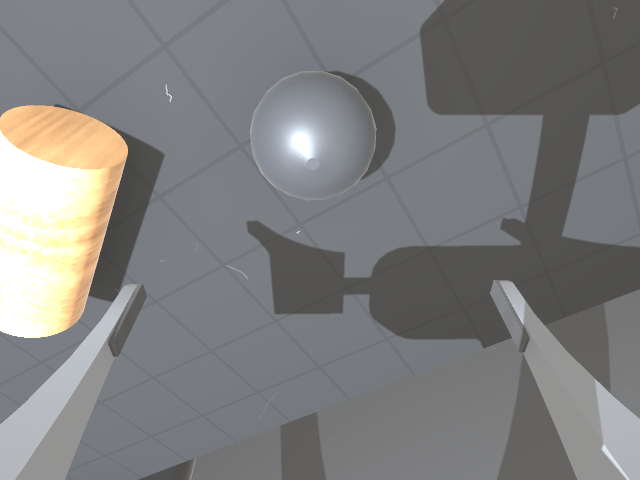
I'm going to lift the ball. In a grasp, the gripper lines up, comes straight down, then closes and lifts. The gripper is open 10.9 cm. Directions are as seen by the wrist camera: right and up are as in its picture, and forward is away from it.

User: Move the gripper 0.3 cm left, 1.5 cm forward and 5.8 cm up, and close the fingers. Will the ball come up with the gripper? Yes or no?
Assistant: Yes
